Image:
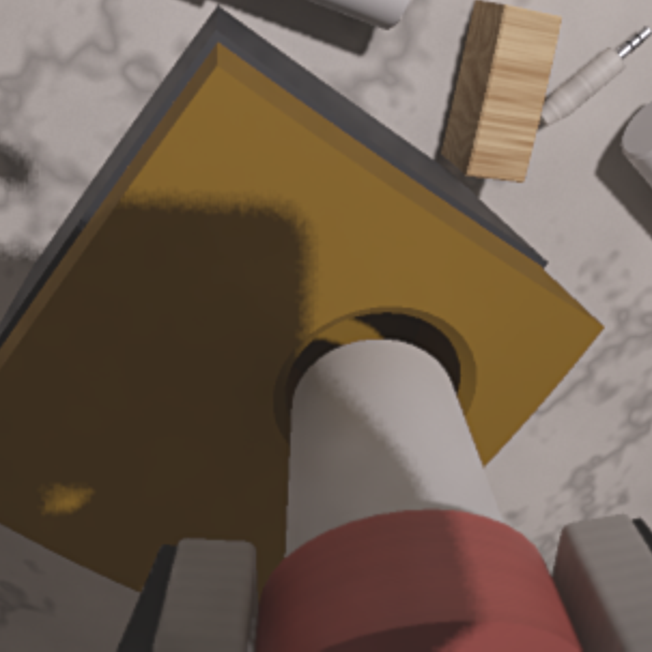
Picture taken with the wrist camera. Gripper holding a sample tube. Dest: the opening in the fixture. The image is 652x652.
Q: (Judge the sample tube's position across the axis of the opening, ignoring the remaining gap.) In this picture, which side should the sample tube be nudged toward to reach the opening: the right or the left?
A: It should be nudged toward the right.
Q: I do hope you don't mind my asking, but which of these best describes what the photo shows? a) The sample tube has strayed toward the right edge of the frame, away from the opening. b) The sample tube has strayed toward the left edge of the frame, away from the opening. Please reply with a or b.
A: b
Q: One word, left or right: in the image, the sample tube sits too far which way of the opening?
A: left
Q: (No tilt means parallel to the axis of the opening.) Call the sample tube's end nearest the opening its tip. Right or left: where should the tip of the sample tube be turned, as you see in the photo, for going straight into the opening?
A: left
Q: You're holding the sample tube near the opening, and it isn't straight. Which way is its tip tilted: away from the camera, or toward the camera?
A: away
